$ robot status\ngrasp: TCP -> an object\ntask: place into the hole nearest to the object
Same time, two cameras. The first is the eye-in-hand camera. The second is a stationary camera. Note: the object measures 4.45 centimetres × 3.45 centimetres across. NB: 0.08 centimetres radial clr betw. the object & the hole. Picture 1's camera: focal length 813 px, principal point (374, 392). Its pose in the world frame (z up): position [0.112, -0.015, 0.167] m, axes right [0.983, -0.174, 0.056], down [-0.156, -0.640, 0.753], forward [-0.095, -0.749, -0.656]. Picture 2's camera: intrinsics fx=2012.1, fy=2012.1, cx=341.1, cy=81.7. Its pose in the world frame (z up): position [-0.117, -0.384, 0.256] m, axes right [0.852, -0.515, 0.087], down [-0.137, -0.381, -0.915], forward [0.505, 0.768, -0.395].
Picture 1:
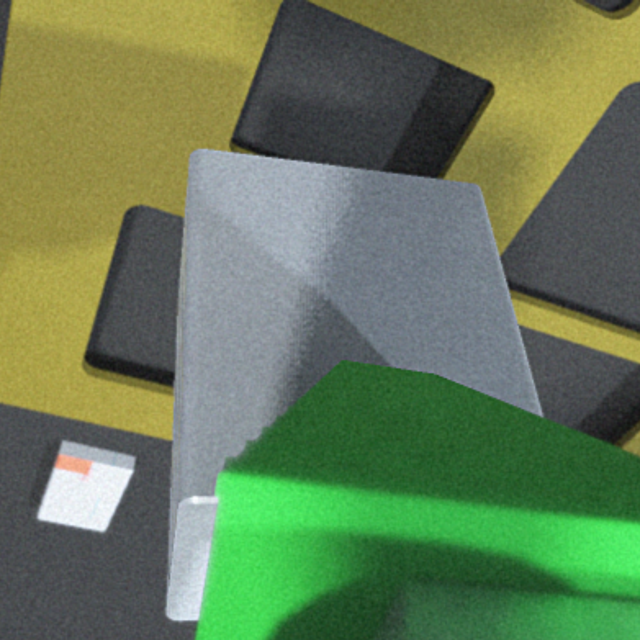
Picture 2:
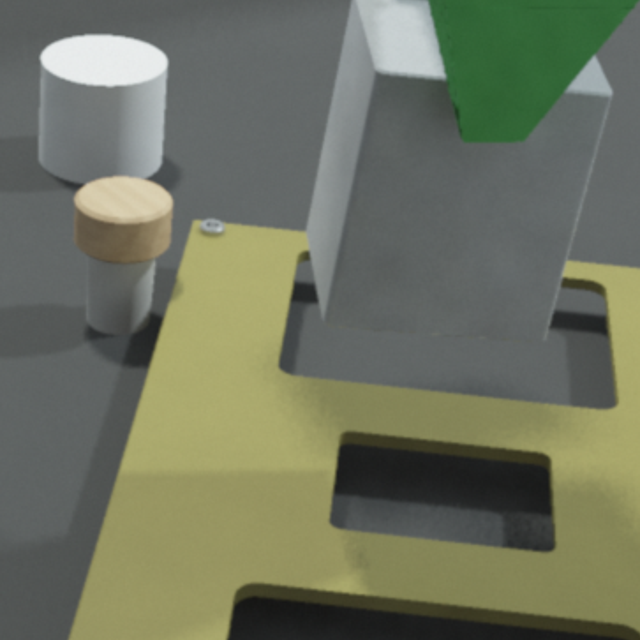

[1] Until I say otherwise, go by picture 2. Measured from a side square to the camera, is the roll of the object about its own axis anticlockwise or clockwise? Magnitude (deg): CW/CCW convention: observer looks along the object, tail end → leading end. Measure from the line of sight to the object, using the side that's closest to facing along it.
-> Anticlockwise, 16°
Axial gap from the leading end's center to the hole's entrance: 47.3 mm
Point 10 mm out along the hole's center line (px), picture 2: (449, 449)
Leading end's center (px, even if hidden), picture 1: (321, 248)
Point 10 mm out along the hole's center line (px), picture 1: (362, 146)
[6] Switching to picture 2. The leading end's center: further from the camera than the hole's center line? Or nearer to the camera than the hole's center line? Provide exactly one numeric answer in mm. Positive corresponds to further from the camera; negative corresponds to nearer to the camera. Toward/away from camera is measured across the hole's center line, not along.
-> 0.3
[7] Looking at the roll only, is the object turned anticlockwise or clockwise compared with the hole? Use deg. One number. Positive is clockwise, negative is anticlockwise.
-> -11
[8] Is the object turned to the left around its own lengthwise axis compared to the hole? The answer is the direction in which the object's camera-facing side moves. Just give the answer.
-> No
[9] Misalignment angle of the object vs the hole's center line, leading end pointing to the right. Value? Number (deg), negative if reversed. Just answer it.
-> -6
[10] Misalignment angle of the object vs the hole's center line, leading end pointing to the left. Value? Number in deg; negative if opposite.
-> 6
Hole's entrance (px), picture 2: (443, 489)
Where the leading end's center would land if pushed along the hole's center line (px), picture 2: (399, 482)
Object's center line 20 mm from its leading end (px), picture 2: (442, 201)
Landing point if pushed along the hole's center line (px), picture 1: (318, 99)
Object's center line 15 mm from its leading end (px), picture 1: (329, 318)
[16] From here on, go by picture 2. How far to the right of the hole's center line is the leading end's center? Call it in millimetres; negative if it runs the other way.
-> -9.4
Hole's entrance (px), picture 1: (359, 119)
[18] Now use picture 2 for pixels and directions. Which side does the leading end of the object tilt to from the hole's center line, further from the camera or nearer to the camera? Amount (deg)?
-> Further, 4°
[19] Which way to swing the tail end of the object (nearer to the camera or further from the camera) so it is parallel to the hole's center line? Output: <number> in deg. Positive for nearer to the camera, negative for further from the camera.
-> -4
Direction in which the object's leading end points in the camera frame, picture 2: [-0.17, 0.87, 0.46]
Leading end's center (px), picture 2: (422, 285)
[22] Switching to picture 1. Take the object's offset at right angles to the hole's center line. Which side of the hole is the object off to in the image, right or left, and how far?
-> Left, 8.2 mm
